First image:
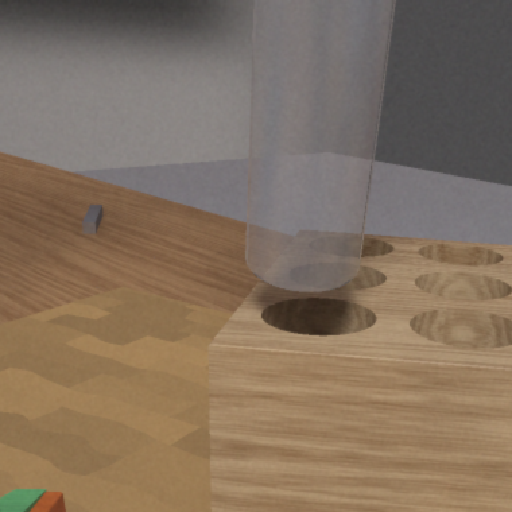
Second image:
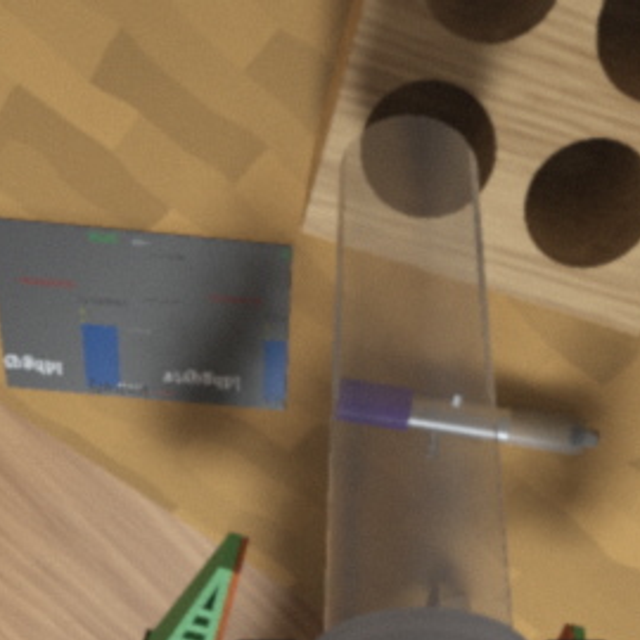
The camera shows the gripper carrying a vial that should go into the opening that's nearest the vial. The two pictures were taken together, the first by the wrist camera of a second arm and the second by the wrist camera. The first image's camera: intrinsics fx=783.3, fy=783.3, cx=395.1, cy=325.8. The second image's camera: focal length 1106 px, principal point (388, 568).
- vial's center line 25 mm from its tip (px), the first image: (310, 171)
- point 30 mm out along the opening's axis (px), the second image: (432, 203)
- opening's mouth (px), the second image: (428, 151)
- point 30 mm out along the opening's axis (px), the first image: (323, 199)
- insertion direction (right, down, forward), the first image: [-0.06, 0.94, 0.34]

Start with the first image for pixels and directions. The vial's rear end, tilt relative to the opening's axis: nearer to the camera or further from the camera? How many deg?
17° nearer

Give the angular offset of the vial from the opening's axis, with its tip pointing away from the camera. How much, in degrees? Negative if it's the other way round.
17

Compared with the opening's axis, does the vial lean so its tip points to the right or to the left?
left

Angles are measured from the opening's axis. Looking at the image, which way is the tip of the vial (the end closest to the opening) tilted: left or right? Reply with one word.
left
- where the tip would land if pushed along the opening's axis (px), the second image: (407, 151)
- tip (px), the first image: (302, 262)
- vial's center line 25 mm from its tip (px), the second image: (409, 256)
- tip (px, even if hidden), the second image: (407, 174)

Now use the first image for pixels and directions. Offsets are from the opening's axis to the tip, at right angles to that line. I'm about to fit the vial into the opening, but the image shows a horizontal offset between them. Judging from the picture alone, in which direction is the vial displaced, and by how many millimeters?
Left, 4.5 mm.
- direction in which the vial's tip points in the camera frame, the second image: [-0.01, -0.83, 0.56]
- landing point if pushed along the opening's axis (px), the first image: (301, 316)
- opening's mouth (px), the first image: (319, 315)

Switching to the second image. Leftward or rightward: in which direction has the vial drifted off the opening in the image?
Leftward

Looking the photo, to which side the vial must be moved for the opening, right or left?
Right
